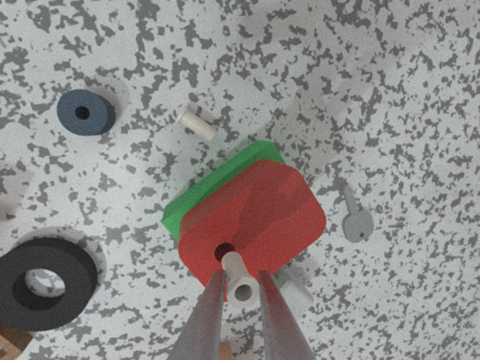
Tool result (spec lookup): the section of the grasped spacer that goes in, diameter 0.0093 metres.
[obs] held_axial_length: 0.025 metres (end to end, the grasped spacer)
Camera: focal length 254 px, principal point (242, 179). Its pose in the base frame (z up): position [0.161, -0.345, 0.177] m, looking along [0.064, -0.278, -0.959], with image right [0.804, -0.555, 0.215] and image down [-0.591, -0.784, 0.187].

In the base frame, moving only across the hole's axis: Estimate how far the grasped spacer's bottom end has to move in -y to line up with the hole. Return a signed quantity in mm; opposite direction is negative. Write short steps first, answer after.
Move right ≈ -1.6 mm, along [0.95, -0.31, 0.00]
Move away from the camera ≈ -0.3 mm, along [-0.31, -0.95, 0.00]
y: -1.6 × -0.31 + -0.3 × -0.95 = 0.8 mm
Answer: -0.8
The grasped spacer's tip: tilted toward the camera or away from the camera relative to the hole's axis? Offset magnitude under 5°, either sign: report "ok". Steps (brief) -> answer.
Tip at (231, 261)
20 mm back along its center line: (240, 285)
If it were straight, that would be at (240, 287)
The difference has a component of 1.3 px toward the camera
At about 2.3 px/mm, that's 1.3 / 2.3 = 0.6 mm
Its tail end leans asin(0.6 / 20) = 2° that way, so its tip points away from the camera
Answer: ok
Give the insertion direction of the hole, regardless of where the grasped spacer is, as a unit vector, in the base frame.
[0.00, 0.00, -1.00]
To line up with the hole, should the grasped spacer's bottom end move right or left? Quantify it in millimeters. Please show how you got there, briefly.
Tip at (231, 261), hole at (225, 252)
Gap along the axis ≈ 8.8 mm
Pushed straight in, it lands at (228, 252)
Its miss has a component of 3.3 px right
Scale that way ≈ 2.07 px/mm
Offset = 3.3 / 2.07 = 1.6 mm
Answer: left, 1.6 mm
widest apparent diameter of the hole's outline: 22 px
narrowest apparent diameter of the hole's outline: 20 px
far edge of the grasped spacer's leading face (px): (234, 269)
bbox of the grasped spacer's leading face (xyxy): [221, 251, 241, 270]
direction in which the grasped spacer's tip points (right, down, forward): [-0.21, -0.16, 0.96]
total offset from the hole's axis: 1.6 mm
